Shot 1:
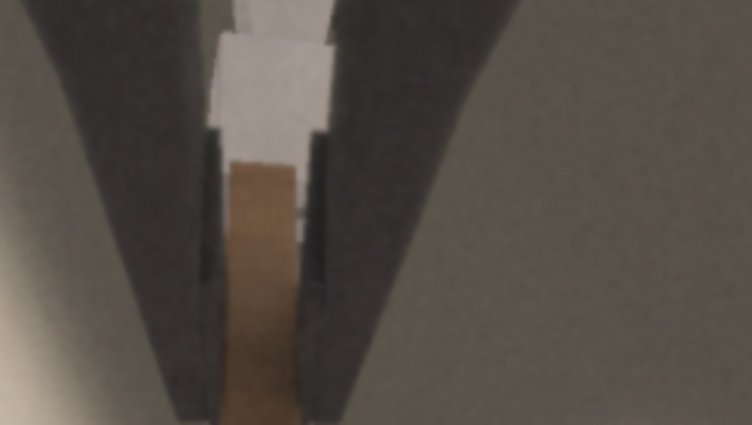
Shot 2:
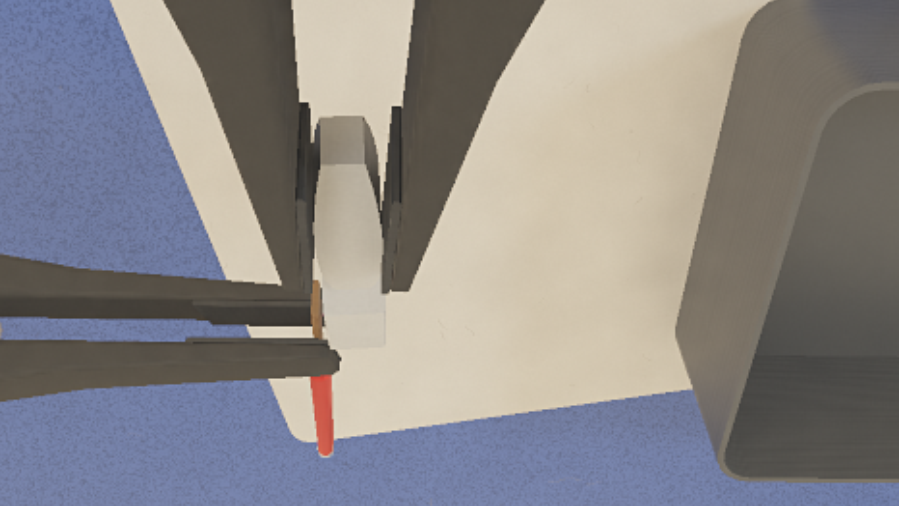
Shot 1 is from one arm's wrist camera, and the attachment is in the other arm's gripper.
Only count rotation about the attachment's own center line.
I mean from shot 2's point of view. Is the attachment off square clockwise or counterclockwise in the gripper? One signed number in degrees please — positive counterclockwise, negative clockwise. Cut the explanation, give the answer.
3
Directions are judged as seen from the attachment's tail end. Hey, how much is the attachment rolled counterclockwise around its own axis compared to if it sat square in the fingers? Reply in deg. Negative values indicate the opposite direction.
3
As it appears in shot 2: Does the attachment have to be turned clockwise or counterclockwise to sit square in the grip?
clockwise
